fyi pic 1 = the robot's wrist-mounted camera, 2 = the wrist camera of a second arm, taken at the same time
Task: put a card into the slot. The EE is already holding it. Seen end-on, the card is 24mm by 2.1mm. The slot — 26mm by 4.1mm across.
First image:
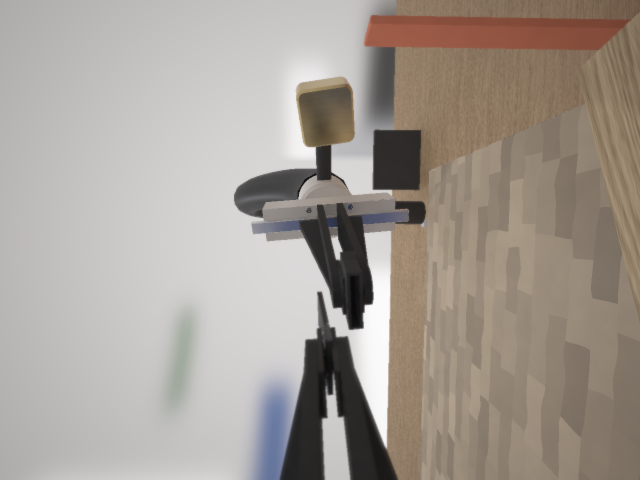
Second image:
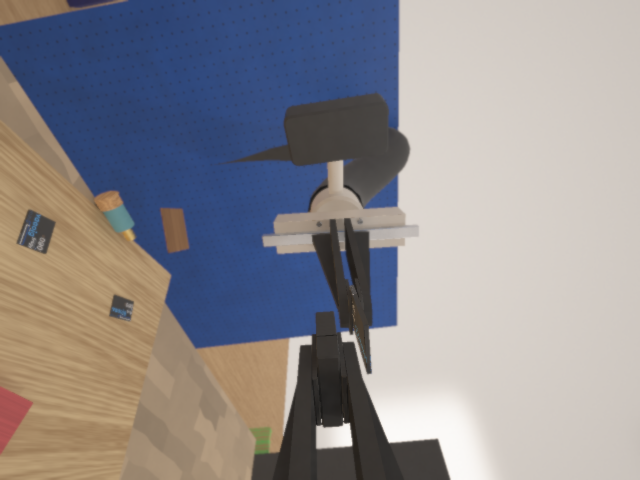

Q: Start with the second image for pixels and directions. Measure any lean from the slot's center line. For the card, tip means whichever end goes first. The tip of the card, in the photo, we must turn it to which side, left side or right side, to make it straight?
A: left
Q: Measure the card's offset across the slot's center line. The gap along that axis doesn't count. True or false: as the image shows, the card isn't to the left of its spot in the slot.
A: True
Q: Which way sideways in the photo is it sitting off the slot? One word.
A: right
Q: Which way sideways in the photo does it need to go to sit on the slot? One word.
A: left
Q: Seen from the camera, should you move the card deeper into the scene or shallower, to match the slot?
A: Shallower
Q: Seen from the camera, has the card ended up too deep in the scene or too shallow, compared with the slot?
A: Too deep
